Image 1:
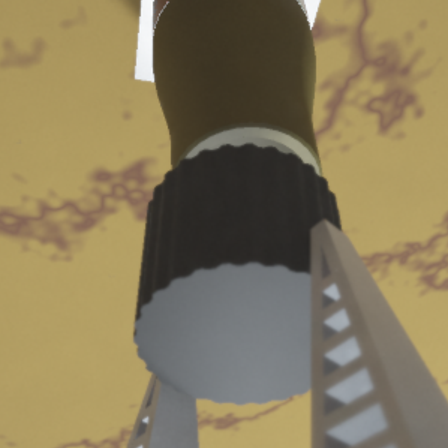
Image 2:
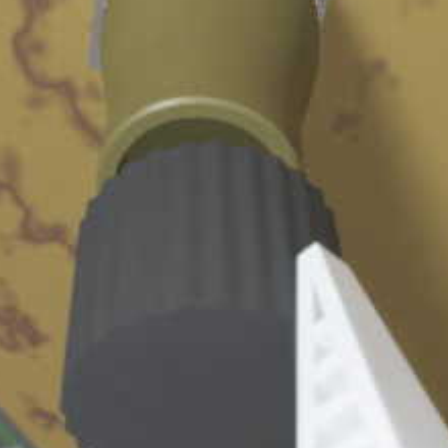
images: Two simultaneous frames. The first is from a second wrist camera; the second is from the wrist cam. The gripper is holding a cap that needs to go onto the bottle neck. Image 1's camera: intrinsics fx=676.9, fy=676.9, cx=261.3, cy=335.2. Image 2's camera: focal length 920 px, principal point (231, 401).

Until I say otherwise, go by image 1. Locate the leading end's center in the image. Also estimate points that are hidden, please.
(243, 224)

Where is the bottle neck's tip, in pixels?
(248, 189)

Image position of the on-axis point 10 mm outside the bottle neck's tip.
(251, 220)

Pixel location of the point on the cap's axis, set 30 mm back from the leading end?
(246, 336)

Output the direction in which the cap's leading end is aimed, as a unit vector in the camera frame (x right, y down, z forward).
[-0.03, -0.77, 0.63]

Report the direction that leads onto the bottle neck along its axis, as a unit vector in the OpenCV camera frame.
[-0.09, -0.80, 0.60]

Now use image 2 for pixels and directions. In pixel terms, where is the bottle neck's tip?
(199, 194)

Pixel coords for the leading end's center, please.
(208, 252)

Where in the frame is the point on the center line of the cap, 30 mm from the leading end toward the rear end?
(212, 403)

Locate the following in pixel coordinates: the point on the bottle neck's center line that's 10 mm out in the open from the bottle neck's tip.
(197, 232)

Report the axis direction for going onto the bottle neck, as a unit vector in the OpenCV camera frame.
[0.02, -0.74, 0.67]

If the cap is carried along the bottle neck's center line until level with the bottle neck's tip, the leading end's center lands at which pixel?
(211, 202)

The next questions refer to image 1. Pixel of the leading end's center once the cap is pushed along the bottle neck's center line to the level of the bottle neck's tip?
(239, 184)

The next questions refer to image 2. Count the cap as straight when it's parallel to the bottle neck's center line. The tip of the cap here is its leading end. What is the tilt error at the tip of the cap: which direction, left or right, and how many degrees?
Left, 3°

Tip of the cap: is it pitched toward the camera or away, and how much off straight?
Toward, 2°

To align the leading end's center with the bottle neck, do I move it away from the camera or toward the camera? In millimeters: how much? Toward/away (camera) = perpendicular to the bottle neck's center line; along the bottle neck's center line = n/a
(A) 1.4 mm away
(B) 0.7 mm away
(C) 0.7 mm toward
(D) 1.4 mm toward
D
